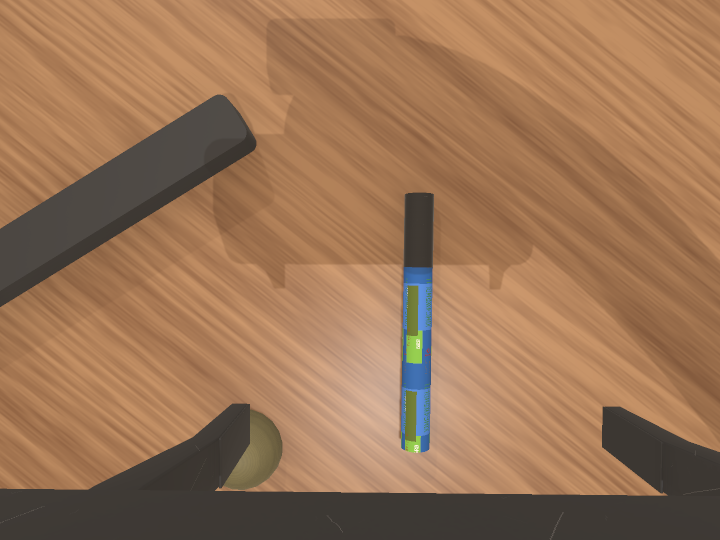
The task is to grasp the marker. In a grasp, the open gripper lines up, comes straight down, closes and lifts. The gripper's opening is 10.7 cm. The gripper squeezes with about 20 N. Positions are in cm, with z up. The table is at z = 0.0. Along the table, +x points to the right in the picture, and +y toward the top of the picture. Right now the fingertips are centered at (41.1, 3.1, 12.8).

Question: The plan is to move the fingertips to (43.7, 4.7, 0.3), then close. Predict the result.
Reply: It's held firmly, and lifts cleanly.

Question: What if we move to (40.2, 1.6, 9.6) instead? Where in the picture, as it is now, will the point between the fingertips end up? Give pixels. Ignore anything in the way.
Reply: (390, 434)

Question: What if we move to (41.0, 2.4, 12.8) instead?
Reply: (423, 445)

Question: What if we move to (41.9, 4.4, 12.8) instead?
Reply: (451, 381)

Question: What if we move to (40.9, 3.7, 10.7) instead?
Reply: (412, 387)
